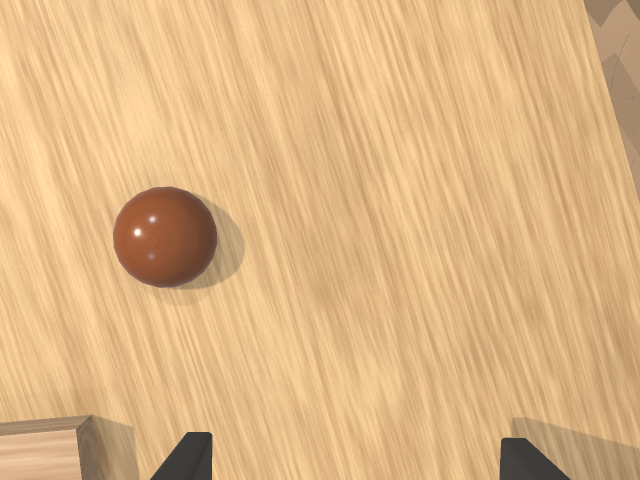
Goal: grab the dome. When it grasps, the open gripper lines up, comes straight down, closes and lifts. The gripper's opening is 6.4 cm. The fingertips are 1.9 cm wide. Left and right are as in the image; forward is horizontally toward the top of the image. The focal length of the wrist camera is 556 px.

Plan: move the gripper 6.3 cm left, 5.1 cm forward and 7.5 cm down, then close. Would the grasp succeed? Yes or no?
Yes

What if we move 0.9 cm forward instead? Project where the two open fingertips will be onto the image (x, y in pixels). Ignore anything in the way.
(211, 433) and (500, 439)

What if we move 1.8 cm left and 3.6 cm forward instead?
(127, 314) and (421, 320)
